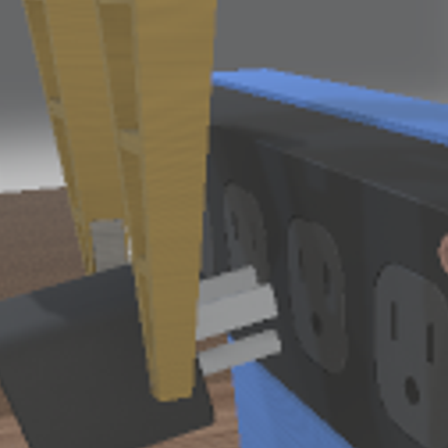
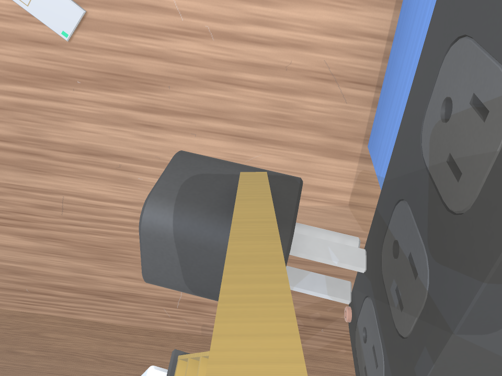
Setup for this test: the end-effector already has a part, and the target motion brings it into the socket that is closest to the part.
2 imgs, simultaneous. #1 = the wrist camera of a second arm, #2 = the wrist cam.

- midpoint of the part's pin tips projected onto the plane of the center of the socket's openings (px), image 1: (317, 304)
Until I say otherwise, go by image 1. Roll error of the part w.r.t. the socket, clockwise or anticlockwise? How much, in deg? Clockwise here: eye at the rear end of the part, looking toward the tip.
0.0°
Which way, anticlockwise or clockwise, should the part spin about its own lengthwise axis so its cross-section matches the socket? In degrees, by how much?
0.0°
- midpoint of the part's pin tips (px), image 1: (271, 313)
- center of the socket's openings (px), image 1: (314, 297)
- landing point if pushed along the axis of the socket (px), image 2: (398, 264)
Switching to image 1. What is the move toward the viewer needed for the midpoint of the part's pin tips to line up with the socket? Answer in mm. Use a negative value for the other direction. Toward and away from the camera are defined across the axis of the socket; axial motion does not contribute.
0
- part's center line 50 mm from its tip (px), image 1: (31, 388)
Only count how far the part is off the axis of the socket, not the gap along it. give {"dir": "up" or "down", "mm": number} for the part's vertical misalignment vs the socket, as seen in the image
{"dir": "down", "mm": 2}
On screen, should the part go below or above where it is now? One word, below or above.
above
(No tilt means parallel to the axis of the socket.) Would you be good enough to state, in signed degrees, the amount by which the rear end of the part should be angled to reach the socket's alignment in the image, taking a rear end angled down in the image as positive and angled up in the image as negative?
-6.3°
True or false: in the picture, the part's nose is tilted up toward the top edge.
True
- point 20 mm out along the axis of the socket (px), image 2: (322, 262)
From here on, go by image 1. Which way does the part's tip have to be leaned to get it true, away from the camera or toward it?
Away
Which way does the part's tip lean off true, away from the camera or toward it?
Toward
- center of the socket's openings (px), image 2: (400, 266)
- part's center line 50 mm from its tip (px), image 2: (174, 217)
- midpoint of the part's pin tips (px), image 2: (358, 262)
